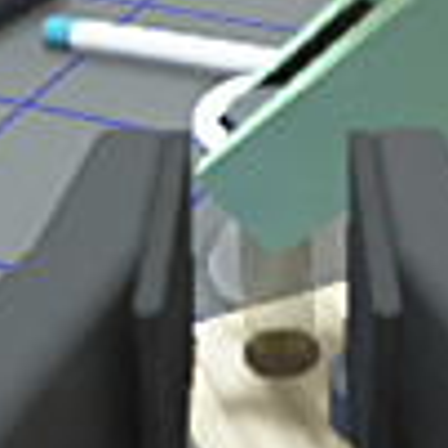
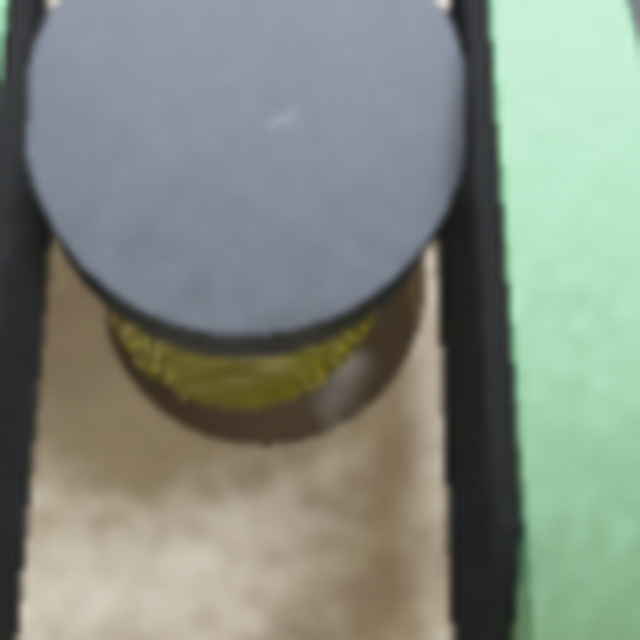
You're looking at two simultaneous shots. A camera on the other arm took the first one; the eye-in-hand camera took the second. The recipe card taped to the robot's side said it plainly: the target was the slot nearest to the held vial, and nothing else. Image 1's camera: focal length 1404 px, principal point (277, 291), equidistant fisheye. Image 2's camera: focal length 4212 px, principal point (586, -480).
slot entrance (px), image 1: (281, 353)
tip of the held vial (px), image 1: (279, 336)
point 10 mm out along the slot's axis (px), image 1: (279, 300)
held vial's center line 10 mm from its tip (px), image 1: (277, 282)
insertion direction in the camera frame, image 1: [0.03, 0.80, 0.60]
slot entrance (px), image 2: (264, 279)
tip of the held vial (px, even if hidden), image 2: (243, 268)
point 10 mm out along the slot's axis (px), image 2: (264, 248)
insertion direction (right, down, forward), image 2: [-0.08, 0.28, 0.96]
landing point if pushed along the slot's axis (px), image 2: (243, 279)
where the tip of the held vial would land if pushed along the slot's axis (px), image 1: (280, 356)
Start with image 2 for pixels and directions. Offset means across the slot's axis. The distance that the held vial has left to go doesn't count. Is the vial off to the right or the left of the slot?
It's off to the left.
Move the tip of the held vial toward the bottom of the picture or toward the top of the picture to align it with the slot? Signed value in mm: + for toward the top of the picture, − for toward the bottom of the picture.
0.0
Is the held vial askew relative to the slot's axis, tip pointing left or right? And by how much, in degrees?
0°
